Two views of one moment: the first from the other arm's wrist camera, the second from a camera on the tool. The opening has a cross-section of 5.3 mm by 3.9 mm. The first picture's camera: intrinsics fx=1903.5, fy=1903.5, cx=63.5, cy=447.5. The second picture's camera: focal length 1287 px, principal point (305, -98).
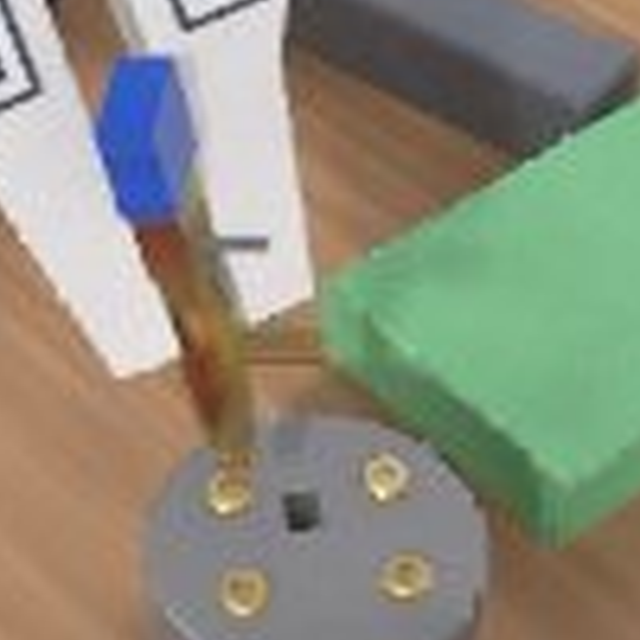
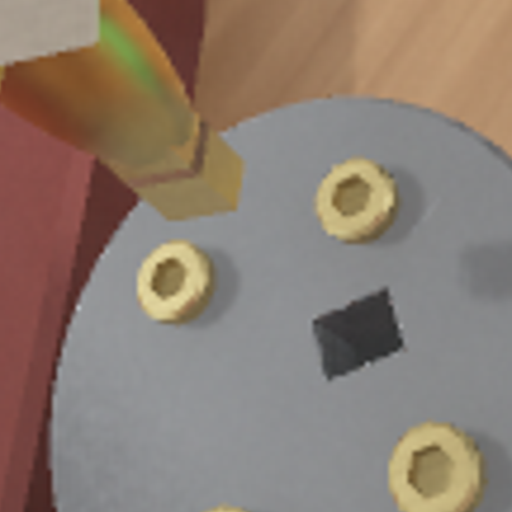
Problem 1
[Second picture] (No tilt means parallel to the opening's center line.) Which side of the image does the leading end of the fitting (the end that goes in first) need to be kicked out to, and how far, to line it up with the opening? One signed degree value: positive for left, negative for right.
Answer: 3°
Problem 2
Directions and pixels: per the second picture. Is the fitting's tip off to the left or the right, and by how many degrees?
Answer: The right, 3°
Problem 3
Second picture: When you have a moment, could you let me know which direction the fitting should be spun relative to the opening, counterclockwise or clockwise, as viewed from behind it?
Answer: Counterclockwise
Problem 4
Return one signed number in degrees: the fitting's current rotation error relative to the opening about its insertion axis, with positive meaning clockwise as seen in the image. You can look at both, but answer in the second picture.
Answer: 17
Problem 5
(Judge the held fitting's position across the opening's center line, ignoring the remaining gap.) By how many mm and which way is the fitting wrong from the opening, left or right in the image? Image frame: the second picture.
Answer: 5 mm left
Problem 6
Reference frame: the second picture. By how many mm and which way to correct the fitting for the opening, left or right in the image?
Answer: 5 mm right
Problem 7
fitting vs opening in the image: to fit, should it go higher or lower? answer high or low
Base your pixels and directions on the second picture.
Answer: low
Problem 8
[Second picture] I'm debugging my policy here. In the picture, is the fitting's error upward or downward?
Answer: Upward
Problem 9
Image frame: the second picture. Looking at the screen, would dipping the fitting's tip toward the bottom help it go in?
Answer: No
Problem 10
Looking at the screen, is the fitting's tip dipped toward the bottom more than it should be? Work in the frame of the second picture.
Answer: Yes
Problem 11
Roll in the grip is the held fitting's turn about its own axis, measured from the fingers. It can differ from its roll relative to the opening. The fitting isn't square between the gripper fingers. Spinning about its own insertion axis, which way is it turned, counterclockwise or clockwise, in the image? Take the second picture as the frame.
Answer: clockwise
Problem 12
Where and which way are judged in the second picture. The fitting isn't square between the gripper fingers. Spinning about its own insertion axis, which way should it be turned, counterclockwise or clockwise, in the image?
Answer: counterclockwise
